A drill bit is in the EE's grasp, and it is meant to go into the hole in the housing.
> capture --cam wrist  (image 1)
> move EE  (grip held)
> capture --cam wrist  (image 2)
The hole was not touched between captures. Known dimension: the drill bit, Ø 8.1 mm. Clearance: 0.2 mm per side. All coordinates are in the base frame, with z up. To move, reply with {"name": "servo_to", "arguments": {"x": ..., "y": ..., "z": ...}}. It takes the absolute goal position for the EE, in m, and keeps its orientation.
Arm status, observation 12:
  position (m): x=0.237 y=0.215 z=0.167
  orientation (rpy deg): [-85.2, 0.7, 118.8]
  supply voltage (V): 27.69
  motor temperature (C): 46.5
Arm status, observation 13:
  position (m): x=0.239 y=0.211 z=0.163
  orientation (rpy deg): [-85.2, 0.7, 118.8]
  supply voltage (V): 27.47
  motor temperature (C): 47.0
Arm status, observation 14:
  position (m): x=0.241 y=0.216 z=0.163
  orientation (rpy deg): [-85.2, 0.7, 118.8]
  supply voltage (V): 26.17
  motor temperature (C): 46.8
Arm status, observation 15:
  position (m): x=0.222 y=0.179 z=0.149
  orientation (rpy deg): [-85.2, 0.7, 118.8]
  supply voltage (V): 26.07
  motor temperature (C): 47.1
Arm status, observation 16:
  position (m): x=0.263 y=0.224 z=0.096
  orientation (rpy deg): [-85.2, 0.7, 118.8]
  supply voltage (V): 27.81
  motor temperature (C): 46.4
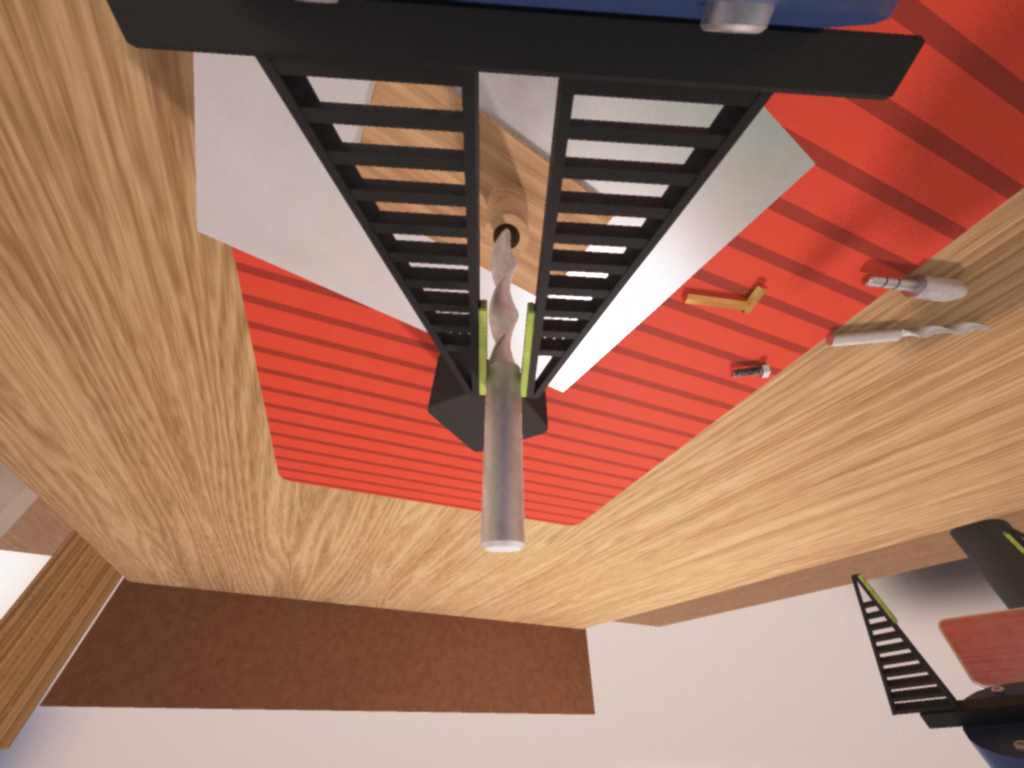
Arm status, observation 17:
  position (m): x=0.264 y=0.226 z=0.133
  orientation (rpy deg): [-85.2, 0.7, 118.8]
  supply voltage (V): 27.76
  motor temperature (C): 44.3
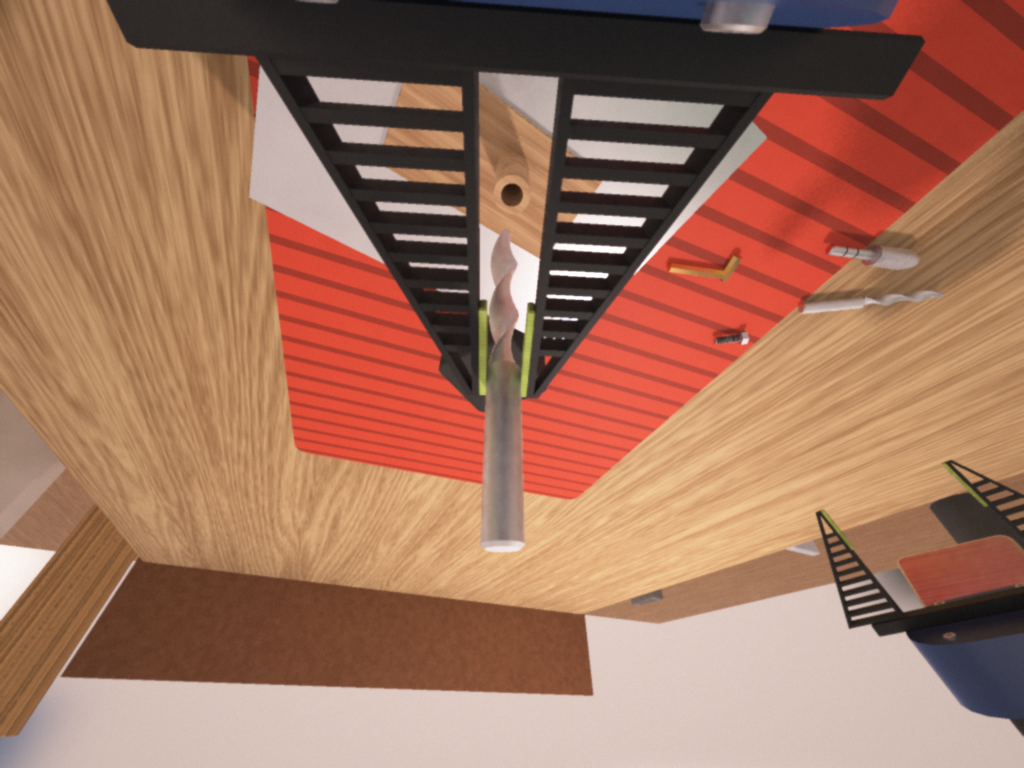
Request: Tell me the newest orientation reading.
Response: [-85.2, 0.7, 118.8]
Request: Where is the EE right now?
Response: x=0.264 y=0.226 z=0.133
